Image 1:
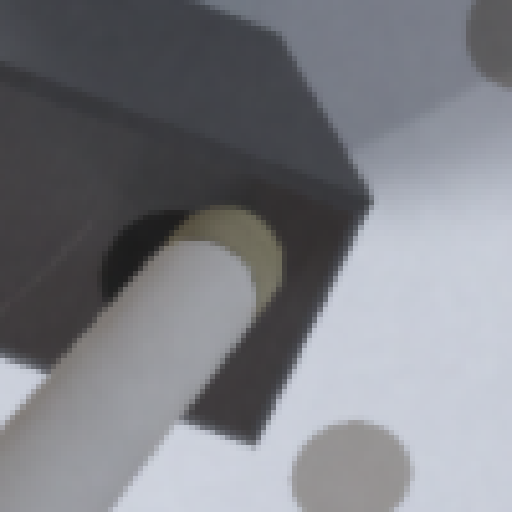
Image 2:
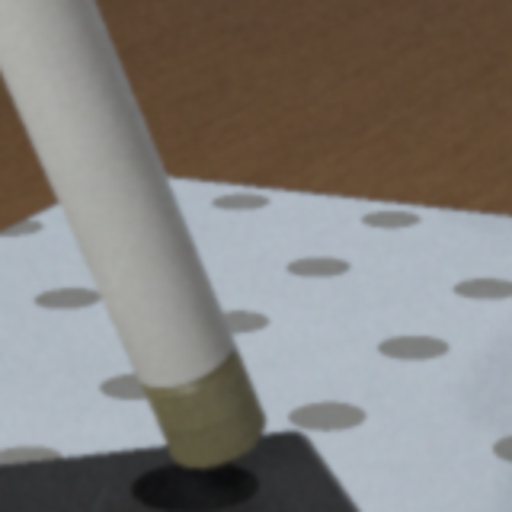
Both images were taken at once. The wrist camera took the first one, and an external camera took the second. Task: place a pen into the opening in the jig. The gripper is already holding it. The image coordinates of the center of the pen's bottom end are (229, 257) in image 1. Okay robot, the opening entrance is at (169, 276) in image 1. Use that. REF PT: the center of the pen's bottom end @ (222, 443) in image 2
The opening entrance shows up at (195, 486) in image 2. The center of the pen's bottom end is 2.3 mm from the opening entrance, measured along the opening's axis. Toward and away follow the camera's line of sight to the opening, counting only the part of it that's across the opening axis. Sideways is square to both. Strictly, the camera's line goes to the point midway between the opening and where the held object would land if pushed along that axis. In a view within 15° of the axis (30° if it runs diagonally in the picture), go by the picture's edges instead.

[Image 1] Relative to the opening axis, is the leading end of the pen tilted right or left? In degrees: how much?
Right, 20°

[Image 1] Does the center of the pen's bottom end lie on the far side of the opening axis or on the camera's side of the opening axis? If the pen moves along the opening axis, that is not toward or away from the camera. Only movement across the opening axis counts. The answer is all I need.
Camera's side

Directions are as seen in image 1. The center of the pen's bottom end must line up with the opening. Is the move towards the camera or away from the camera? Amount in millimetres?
Away, 0.6 mm

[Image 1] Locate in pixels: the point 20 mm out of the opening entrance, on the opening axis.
(196, 362)

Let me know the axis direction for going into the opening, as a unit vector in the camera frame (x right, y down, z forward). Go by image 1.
[0.01, -0.41, 0.91]

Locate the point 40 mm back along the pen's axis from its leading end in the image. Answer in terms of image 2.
(62, 71)

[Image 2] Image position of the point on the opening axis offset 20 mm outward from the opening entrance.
(187, 277)

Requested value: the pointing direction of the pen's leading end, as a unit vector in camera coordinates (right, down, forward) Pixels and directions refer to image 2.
[0.30, 0.82, 0.49]

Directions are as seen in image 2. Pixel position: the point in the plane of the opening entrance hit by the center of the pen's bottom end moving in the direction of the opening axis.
(222, 465)

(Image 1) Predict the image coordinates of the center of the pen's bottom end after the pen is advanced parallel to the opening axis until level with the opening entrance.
(226, 248)
